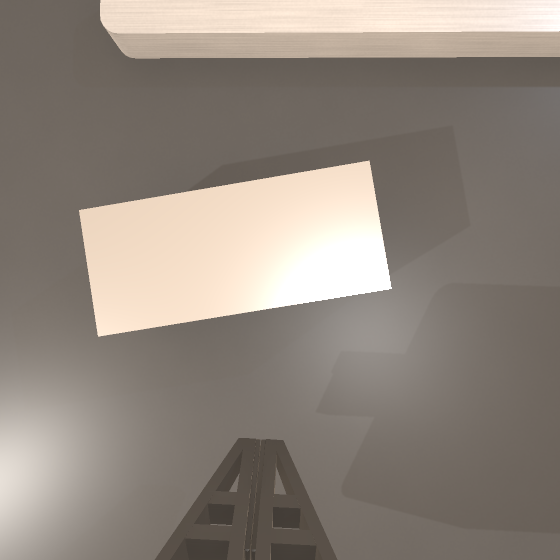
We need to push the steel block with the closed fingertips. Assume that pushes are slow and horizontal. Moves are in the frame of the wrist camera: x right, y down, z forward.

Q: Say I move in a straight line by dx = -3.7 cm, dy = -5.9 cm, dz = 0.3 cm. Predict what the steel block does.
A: It slides, and turns clockwise by about 40° (seen from above).
